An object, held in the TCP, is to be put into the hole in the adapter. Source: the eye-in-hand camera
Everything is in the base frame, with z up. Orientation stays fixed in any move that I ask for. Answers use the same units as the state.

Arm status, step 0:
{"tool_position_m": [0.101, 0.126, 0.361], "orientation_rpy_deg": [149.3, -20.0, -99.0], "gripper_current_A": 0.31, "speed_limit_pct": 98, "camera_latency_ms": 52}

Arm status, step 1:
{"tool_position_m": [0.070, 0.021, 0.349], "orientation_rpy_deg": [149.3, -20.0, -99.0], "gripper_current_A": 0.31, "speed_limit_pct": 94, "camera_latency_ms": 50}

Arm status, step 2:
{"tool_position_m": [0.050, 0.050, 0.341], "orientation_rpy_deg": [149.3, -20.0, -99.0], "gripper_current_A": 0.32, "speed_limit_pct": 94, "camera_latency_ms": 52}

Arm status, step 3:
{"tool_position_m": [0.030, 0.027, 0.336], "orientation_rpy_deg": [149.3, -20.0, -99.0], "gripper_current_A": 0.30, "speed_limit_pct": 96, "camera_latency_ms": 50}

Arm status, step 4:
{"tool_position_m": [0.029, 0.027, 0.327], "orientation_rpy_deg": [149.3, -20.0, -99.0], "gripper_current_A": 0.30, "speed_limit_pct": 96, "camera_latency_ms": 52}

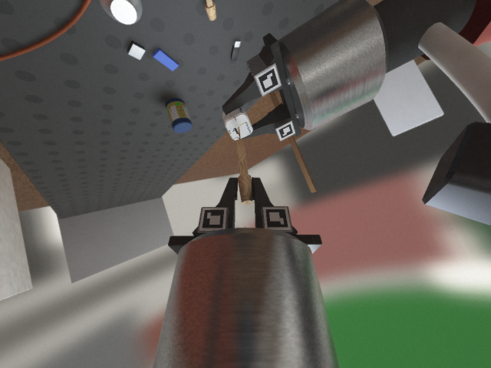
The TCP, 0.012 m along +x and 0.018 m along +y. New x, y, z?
[0.041, 0.045, 0.327]
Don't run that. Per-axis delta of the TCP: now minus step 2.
[-0.021, -0.023, -0.014]
